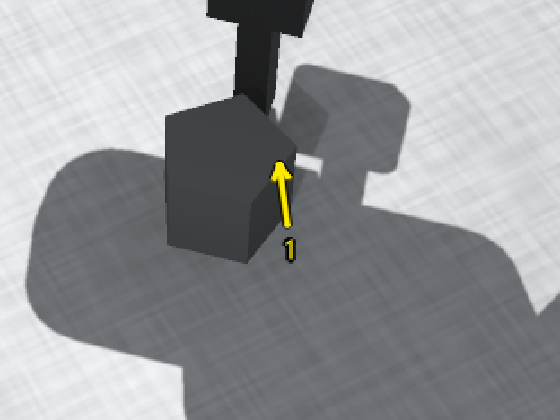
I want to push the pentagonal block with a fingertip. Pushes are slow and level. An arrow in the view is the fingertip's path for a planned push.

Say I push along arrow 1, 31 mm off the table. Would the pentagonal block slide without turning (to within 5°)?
No.
